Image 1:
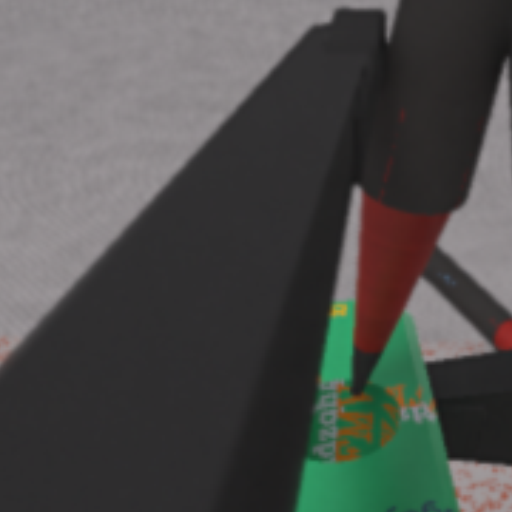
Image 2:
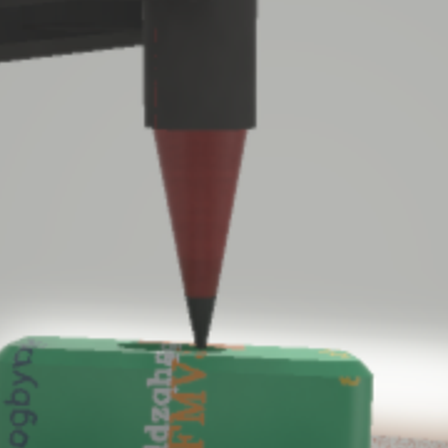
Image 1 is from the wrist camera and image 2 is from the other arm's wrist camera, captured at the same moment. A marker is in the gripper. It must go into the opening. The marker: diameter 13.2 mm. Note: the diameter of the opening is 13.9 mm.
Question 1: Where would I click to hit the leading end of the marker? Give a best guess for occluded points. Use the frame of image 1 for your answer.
(355, 393)

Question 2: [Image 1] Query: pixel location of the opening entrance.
(339, 418)

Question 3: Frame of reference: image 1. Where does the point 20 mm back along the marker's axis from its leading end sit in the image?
(397, 239)

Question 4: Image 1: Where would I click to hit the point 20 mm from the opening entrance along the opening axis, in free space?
(344, 255)

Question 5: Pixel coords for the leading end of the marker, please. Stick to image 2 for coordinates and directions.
(200, 347)

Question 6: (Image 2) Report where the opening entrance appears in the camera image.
(172, 347)

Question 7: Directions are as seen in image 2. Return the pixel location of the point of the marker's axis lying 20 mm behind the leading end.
(200, 186)

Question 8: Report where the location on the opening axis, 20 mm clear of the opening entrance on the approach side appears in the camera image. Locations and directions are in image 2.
(180, 187)

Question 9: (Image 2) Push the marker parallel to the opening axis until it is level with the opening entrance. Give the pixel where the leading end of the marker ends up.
(200, 349)

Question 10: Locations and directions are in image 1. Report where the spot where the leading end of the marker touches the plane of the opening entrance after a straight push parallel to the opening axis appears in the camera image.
(355, 395)

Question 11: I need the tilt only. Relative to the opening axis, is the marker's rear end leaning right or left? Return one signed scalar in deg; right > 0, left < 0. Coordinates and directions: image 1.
12

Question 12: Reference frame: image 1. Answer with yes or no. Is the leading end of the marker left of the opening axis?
no

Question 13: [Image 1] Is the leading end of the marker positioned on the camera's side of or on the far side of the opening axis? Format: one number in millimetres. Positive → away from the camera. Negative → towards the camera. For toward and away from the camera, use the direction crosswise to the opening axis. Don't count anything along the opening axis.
3.8

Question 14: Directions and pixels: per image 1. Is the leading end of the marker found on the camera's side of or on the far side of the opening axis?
far side
